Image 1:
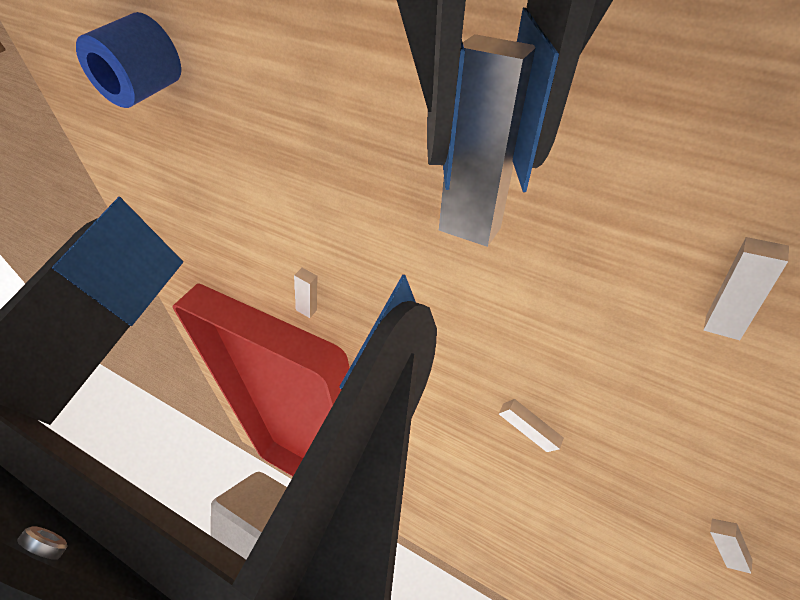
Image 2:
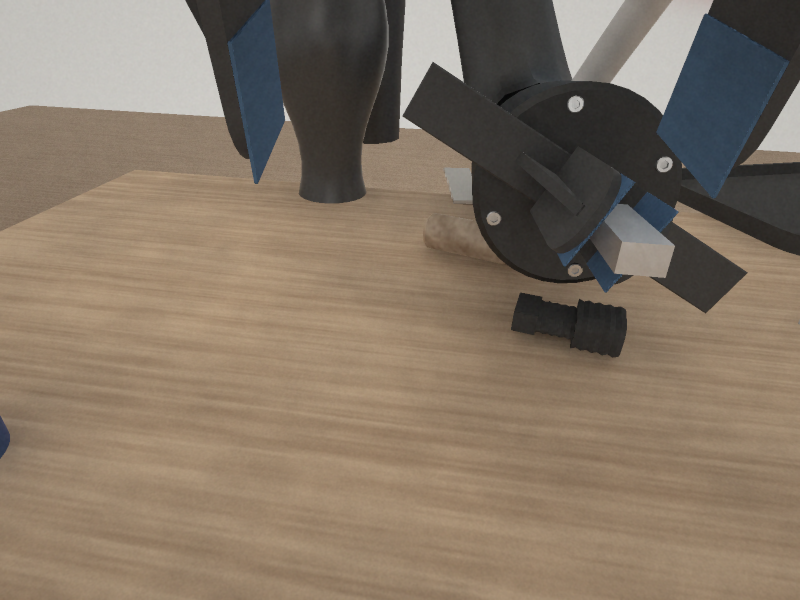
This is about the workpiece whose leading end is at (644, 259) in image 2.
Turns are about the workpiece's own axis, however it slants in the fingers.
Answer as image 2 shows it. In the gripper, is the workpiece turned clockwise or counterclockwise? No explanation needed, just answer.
Counterclockwise
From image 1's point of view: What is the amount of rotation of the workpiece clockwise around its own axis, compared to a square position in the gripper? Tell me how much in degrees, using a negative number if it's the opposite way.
28
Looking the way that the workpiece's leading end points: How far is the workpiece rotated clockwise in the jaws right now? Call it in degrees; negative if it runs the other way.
28
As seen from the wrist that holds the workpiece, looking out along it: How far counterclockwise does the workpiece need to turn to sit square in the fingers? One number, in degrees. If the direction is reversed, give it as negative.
28
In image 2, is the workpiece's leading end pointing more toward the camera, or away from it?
Toward
